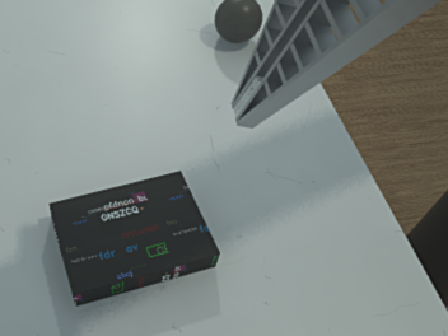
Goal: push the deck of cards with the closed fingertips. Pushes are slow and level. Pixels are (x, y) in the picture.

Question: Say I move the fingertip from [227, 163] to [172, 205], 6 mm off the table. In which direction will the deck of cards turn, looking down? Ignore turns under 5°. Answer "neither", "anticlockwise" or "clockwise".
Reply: neither
